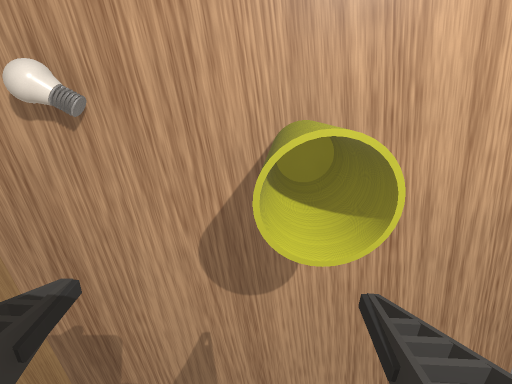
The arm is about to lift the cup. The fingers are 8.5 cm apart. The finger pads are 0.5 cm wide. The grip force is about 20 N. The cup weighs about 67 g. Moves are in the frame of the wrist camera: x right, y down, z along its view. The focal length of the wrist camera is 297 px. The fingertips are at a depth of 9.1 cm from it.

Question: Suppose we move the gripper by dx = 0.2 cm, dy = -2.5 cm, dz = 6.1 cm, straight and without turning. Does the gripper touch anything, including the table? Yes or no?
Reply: No
